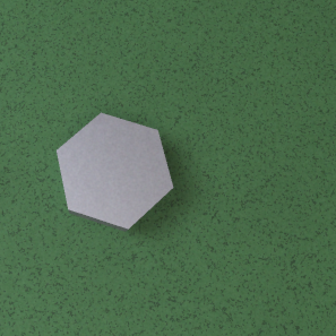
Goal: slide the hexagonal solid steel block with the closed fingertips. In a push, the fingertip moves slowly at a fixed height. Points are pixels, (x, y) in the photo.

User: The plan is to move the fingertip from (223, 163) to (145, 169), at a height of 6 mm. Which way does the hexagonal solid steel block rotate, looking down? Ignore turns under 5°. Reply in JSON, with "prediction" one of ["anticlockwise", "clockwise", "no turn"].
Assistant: {"prediction": "no turn"}
